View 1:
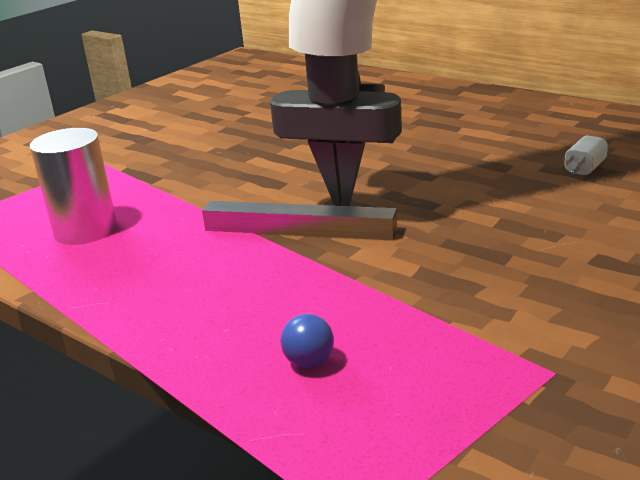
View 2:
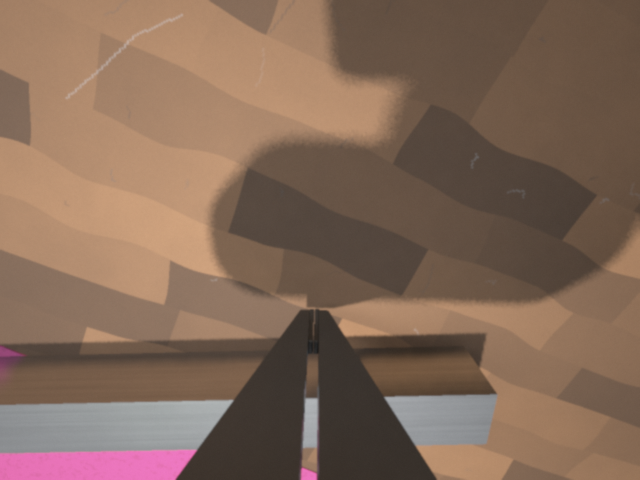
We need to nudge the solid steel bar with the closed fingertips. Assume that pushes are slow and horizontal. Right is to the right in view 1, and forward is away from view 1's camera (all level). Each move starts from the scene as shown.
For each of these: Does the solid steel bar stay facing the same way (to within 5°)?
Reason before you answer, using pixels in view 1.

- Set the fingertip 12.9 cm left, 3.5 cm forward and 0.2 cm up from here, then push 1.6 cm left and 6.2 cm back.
Center of mass: [298, 219]
Path: [221, 205] to [199, 233]
Looking along the push, its line passes 9.6 cm right of the center of mass.
Pushing on the right turns it counterclockwise.
Answer: No.

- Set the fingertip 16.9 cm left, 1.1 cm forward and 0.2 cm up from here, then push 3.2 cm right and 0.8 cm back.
Center of mass: [298, 219]
Path: [181, 218] to [210, 219]
The line of the push goes through the center of mass.
That leaves almost no lever to turn it.
Answer: Yes.
